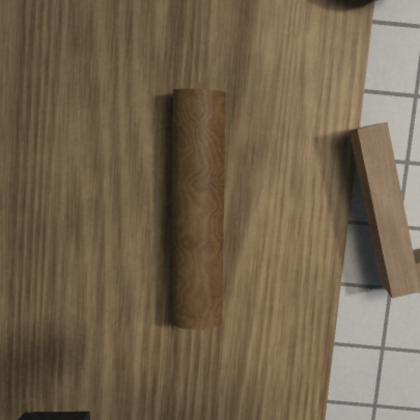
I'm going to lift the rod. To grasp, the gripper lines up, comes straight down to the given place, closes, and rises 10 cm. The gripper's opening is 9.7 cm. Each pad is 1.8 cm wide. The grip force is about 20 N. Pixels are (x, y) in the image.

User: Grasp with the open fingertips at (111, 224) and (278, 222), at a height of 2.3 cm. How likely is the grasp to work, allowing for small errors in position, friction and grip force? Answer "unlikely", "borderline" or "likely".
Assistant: borderline
